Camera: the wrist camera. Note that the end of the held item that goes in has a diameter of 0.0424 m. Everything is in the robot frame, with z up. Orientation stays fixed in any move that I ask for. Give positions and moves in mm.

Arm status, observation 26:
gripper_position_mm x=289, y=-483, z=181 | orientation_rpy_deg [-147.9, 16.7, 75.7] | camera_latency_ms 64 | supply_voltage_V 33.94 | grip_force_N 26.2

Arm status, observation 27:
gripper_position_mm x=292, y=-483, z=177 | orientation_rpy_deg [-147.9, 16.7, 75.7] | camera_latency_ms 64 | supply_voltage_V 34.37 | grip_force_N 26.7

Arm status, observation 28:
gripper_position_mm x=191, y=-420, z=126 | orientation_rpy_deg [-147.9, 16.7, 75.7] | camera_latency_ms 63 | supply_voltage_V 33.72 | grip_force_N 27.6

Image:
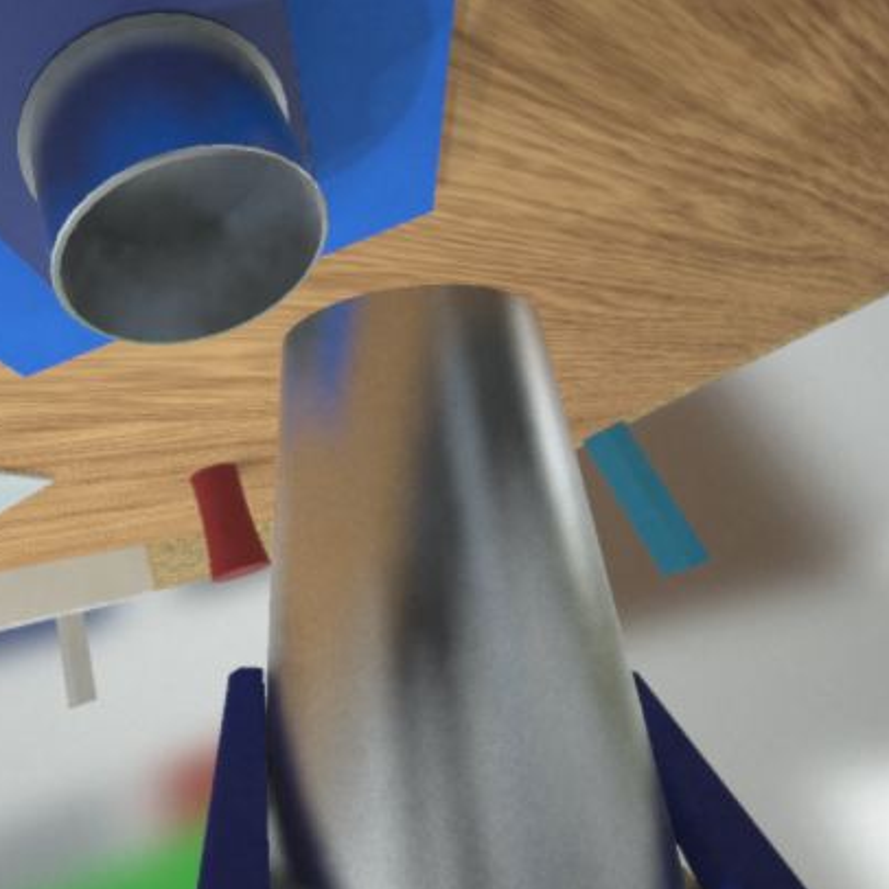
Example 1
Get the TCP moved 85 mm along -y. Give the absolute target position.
x=191, y=-505, z=126
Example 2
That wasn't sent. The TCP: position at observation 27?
x=292, y=-483, z=177
